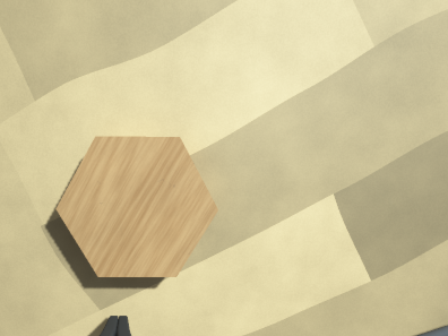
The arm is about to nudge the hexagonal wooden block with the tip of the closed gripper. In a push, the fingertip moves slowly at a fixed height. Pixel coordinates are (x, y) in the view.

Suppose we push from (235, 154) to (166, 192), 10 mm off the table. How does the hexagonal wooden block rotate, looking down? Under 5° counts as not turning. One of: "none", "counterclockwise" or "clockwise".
none
